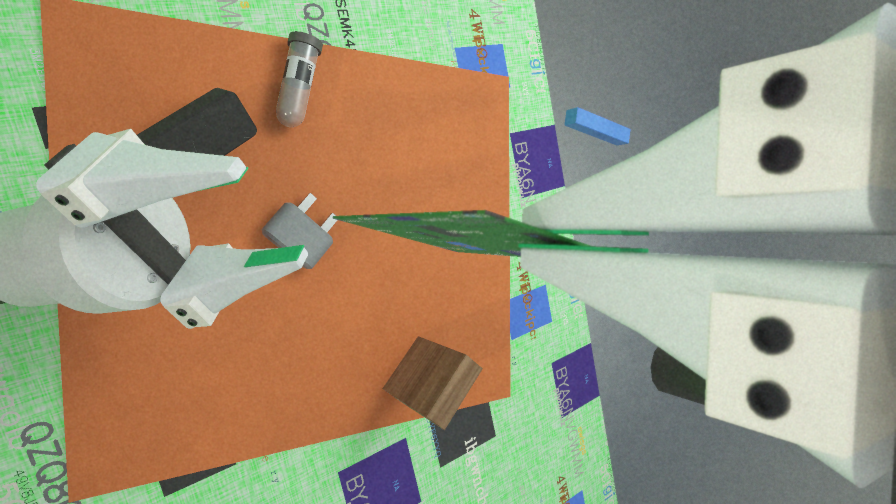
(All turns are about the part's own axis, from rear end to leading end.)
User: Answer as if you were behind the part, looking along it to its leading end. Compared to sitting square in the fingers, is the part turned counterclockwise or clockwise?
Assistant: Clockwise

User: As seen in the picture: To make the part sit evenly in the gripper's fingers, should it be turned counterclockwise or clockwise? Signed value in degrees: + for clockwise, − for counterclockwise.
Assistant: -12.0
